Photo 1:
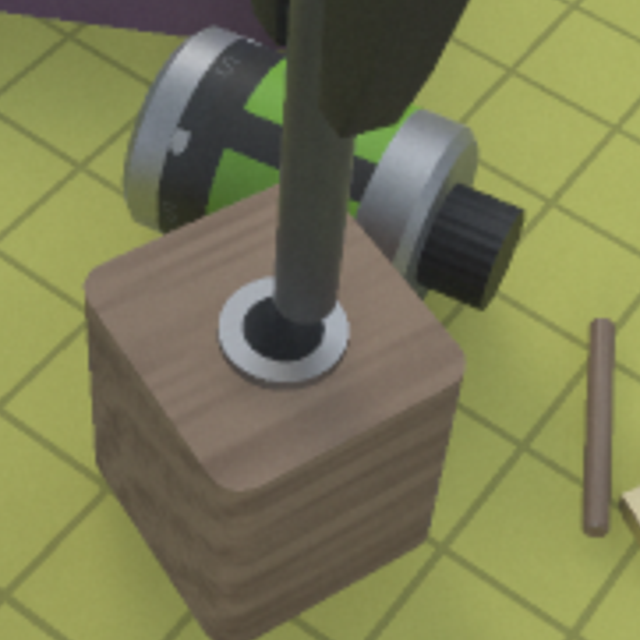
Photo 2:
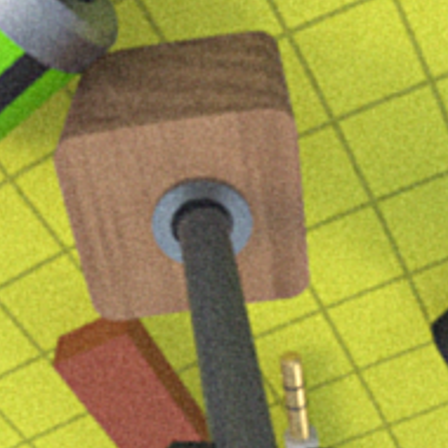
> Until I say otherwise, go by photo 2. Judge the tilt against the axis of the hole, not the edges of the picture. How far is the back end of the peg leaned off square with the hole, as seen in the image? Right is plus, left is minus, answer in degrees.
6°
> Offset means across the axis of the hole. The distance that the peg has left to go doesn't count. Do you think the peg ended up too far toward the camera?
Yes
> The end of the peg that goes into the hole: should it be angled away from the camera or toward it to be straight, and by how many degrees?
Away from the camera, 3°
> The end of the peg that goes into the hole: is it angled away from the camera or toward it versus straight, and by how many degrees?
Toward the camera, 3°
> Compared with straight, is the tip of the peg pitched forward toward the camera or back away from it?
The tip is pitched forward toward the camera.
